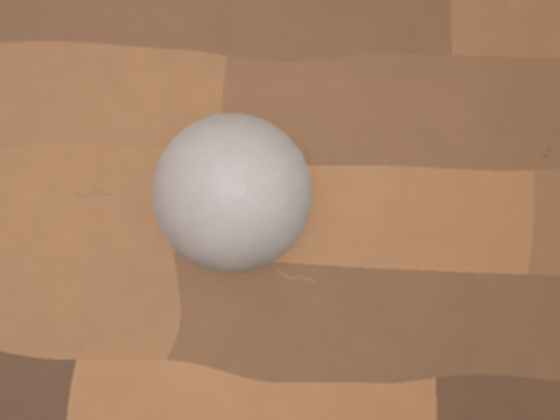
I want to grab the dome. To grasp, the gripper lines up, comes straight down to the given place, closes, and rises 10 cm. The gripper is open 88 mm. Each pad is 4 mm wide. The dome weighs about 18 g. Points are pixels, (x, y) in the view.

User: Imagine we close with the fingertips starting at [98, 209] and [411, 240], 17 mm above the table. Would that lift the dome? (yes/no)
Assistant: no
